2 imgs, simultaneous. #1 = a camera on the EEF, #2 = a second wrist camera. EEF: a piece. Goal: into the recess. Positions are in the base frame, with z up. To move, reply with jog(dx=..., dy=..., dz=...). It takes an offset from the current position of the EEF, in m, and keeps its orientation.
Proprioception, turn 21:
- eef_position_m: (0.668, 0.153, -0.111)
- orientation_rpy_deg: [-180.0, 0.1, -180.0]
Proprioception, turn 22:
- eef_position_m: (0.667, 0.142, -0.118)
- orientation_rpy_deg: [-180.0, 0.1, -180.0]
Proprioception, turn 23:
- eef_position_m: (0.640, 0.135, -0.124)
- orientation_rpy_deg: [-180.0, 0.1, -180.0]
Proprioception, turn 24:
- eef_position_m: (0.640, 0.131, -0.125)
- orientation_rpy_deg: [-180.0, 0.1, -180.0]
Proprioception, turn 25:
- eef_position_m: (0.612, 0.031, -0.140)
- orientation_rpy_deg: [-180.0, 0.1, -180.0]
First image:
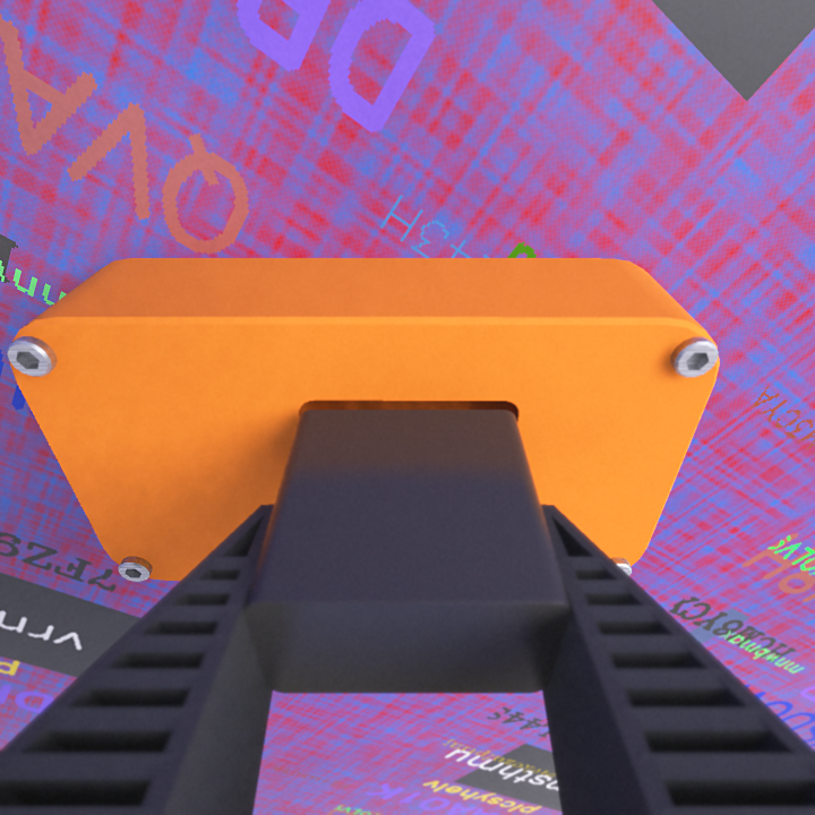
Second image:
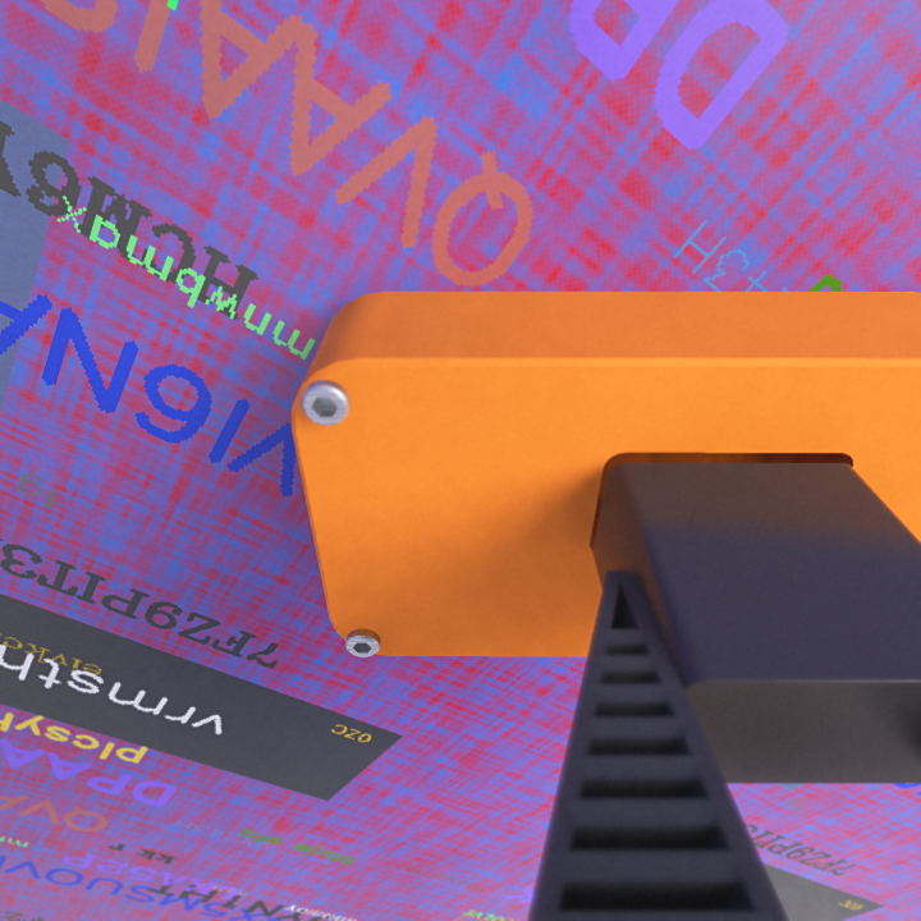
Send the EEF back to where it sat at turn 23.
jog(dx=0.028, dy=0.104, dz=0.016)
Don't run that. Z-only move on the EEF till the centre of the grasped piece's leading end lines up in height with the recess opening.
jog(dx=0.000, dy=0.000, dz=-0.001)
